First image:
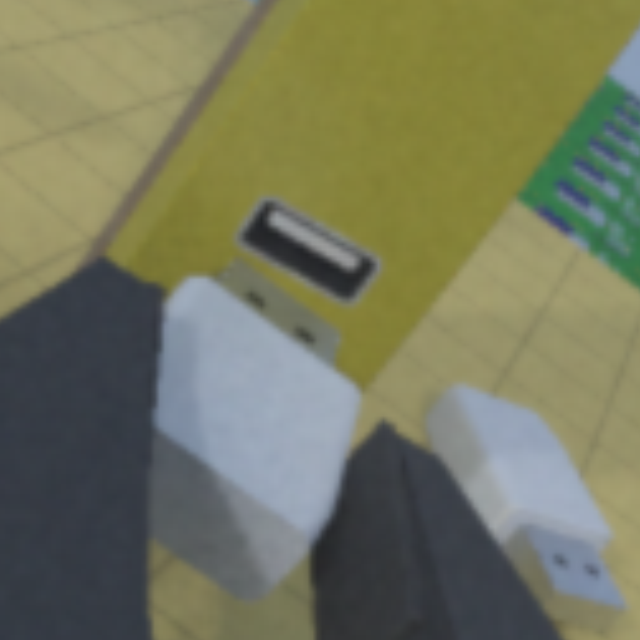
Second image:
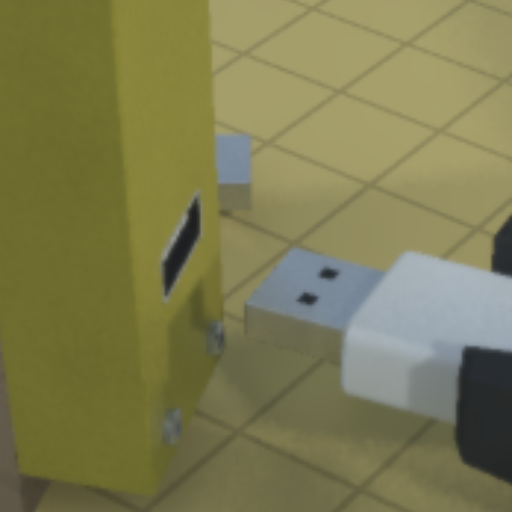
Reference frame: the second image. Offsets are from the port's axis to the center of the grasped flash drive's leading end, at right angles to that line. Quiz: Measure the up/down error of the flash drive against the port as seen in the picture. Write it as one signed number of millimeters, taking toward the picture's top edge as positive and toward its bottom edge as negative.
-3.3 mm
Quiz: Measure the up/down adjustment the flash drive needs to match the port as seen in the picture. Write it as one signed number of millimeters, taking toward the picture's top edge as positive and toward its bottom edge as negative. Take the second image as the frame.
+3.3 mm
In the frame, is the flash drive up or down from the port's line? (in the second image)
It's down from the line in the frame.
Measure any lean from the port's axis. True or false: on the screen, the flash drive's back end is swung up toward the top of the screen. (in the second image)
False
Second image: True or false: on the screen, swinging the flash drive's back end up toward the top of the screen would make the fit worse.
False
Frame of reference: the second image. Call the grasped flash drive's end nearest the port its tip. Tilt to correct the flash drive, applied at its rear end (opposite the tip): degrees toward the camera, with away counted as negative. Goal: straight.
-8°
